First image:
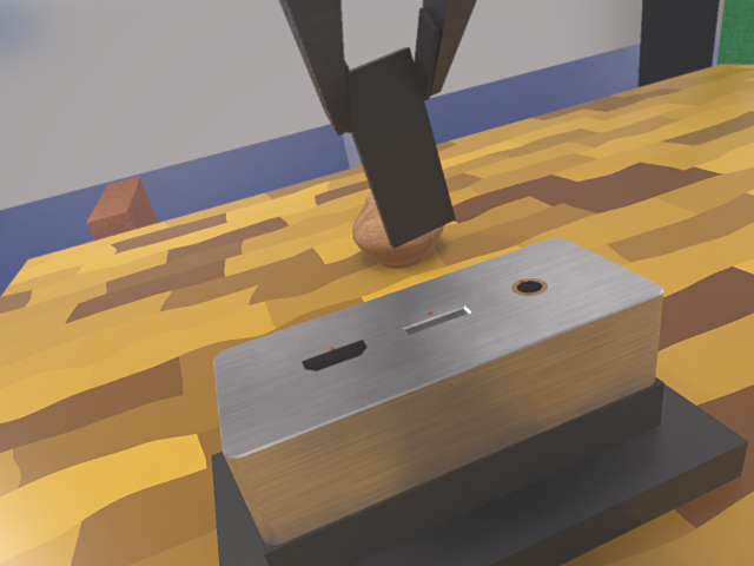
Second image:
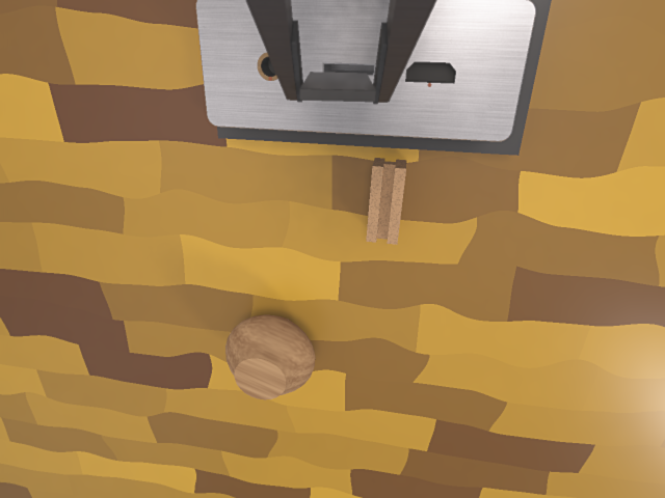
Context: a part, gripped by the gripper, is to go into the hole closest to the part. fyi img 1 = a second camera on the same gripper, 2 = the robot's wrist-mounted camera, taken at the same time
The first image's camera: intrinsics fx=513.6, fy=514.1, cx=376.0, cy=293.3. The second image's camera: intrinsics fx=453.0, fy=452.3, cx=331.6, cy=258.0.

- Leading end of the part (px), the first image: (423, 233)
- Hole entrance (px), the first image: (436, 320)
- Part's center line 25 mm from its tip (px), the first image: (402, 165)
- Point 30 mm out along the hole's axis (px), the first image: (425, 248)
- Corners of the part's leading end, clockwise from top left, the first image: (390, 245), (451, 217), (456, 220), (394, 249)
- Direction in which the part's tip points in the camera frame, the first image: [0.31, 0.81, 0.50]
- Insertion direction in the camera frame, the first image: [0.19, 0.86, 0.48]
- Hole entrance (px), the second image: (348, 69)
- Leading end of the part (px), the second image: (338, 76)
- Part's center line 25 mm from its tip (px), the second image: (338, 83)
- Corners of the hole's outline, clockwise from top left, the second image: (323, 63), (374, 65), (373, 75), (323, 73)
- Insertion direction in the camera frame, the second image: [0.15, -0.45, 0.88]
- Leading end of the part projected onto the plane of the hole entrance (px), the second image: (348, 69)
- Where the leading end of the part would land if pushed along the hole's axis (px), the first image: (436, 319)
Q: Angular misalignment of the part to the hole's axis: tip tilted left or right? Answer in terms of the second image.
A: Left
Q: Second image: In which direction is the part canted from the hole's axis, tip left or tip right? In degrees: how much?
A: 8 deg left
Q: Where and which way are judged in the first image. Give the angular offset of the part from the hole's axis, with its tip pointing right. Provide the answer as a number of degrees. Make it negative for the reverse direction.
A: 7
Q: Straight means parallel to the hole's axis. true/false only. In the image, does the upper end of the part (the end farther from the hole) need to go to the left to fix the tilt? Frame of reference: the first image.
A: false
